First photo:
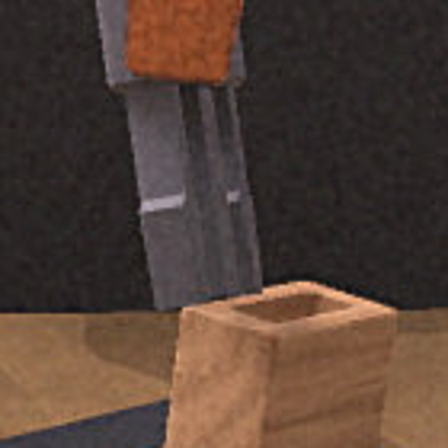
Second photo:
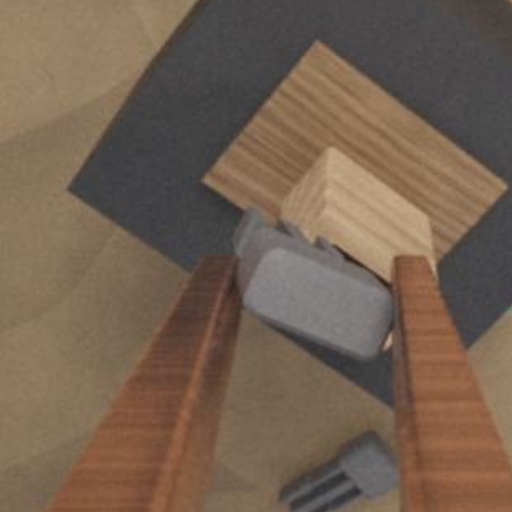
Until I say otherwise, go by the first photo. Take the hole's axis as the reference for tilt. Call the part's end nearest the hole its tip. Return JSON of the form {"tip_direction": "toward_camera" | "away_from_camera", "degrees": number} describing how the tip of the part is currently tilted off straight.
{"tip_direction": "toward_camera", "degrees": 13}
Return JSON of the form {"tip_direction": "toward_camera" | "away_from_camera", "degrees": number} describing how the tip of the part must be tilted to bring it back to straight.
{"tip_direction": "away_from_camera", "degrees": 13}
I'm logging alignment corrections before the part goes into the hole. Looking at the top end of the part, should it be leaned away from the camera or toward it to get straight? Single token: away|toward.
toward
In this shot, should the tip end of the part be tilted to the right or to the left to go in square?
It should be tilted to the left.
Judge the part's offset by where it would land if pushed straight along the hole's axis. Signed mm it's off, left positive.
11.3 mm
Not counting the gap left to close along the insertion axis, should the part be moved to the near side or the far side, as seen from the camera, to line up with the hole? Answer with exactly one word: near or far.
far
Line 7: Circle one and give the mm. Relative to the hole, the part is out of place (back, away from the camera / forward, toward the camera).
Forward, toward the camera, 14.5 mm
